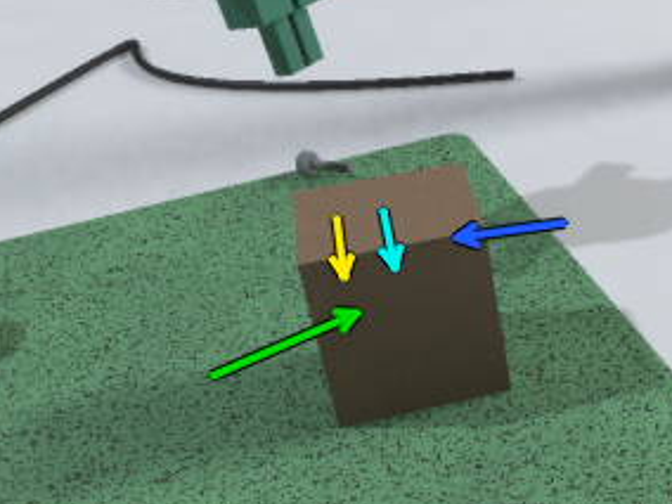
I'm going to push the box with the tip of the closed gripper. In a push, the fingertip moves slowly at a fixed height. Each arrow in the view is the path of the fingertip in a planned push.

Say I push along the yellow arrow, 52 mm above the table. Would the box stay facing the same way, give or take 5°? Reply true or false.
false
